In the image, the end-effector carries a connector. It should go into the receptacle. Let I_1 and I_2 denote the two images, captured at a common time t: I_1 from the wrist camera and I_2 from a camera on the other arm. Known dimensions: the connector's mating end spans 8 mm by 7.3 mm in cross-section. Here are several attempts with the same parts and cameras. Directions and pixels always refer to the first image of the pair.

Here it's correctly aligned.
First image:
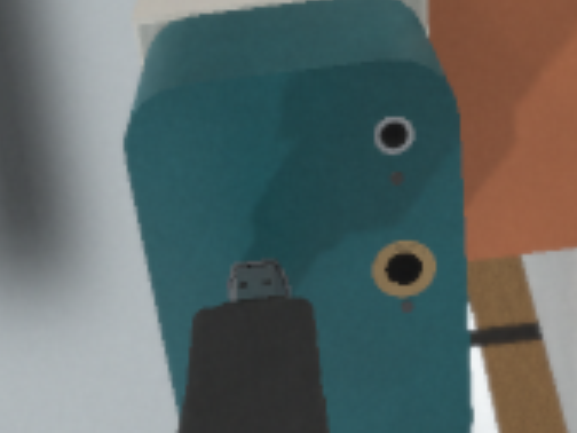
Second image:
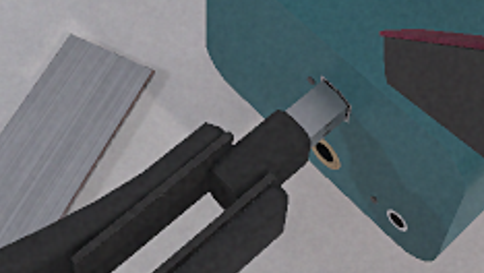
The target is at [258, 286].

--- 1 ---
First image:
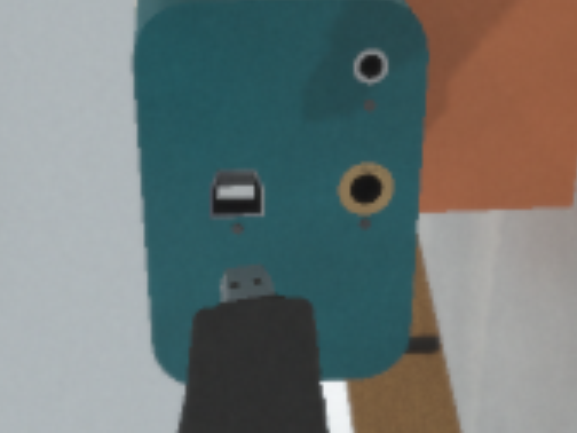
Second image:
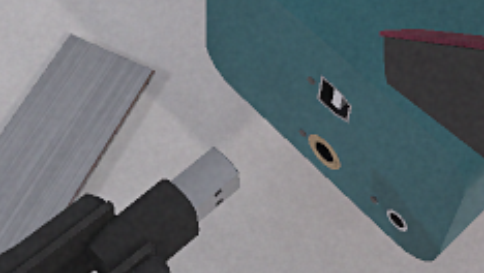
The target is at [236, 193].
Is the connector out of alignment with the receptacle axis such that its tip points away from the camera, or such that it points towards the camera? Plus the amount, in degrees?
1° towards
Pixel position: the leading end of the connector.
[246, 286]
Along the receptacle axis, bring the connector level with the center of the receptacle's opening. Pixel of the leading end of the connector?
[236, 212]
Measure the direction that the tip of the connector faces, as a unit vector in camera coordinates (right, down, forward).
[-0.10, -0.51, 0.85]

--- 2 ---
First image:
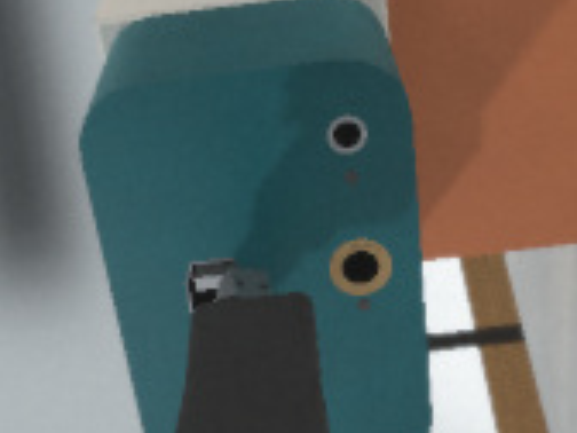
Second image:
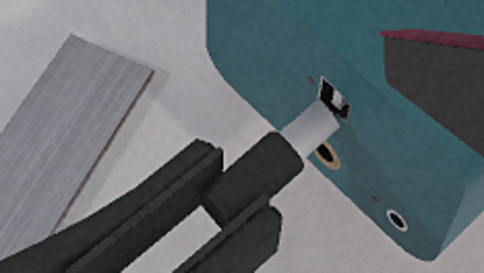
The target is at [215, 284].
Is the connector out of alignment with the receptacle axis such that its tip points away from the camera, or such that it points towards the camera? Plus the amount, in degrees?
1° away
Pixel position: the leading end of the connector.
[243, 288]
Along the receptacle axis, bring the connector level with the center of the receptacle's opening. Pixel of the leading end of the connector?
[243, 283]
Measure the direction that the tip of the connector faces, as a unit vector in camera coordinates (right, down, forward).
[-0.12, -0.50, 0.86]

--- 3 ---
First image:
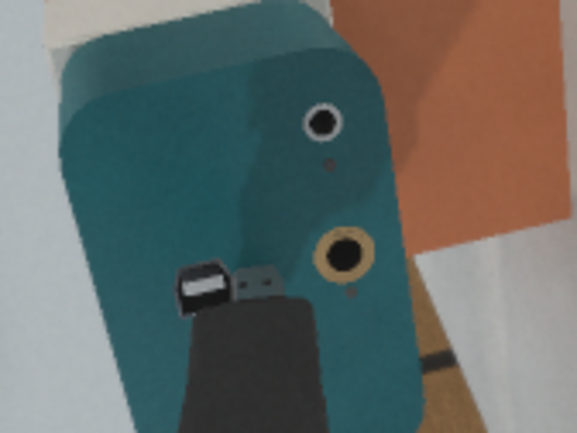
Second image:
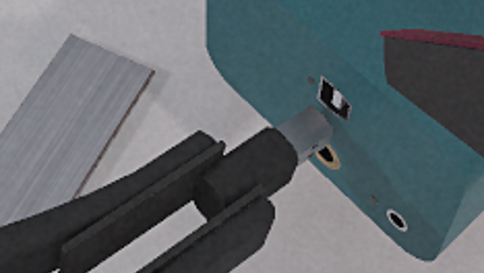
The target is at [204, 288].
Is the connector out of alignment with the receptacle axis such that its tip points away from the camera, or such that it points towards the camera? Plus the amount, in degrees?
1° towards
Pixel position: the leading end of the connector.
[258, 286]
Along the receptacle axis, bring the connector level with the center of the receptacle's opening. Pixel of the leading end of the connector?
[255, 279]
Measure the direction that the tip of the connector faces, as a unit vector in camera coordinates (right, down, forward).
[-0.03, -0.51, 0.86]

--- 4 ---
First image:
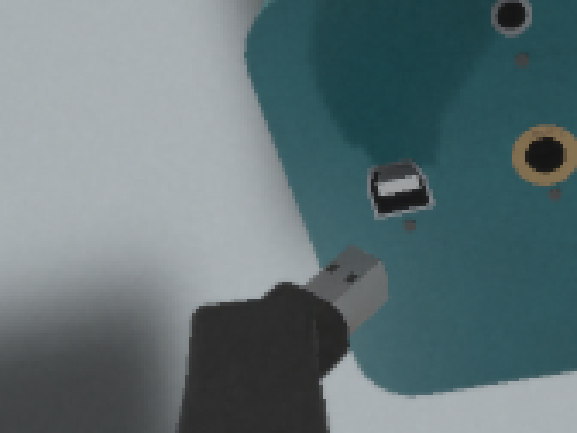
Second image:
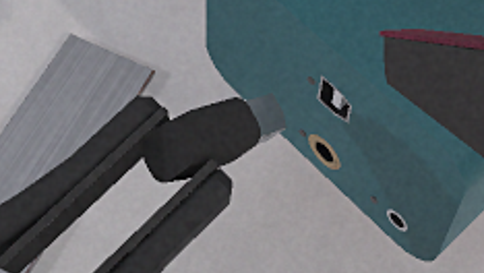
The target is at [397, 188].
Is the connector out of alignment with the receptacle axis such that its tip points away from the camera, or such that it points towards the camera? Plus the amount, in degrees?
18° towards
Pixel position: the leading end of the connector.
[367, 269]
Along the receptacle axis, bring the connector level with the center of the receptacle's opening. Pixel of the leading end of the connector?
[378, 219]
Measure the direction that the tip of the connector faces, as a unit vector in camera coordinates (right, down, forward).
[0.66, -0.58, 0.48]
